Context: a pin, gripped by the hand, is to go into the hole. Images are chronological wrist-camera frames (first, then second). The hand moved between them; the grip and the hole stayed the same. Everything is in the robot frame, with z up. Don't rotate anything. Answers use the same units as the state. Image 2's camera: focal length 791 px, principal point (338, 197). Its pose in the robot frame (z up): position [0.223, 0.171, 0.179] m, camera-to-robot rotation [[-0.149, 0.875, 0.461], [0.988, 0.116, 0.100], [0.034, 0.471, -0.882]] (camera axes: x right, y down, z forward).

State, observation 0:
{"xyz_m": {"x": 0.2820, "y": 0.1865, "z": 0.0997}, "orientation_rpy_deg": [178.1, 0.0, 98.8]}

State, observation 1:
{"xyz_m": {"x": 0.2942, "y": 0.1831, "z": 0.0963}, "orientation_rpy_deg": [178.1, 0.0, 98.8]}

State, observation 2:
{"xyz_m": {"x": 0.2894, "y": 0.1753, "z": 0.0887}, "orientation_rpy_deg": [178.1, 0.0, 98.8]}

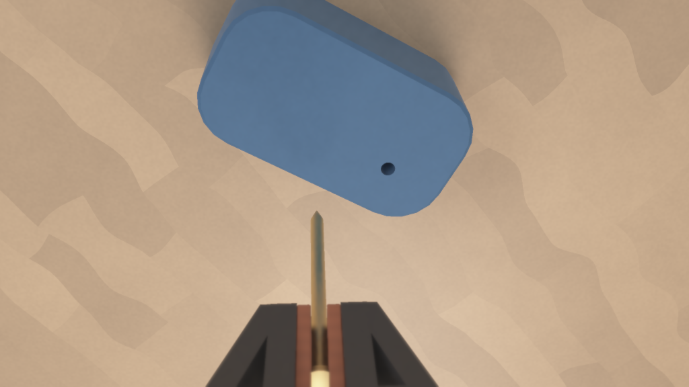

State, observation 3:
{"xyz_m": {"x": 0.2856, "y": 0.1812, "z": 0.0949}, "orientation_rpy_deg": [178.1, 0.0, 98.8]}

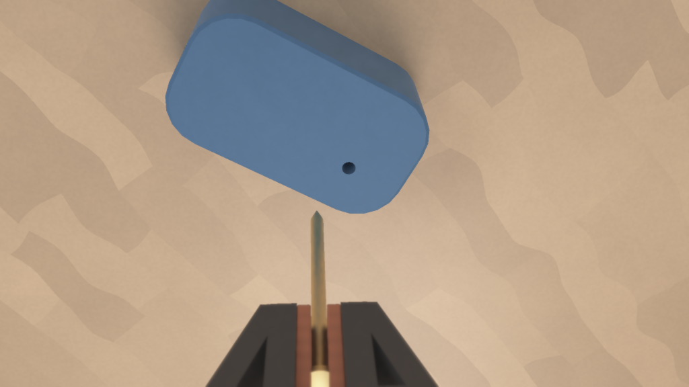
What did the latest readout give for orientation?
[178.1, 0.0, 98.8]
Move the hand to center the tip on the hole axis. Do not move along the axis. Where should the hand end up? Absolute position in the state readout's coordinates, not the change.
{"x": 0.2833, "y": 0.1868, "z": 0.0949}
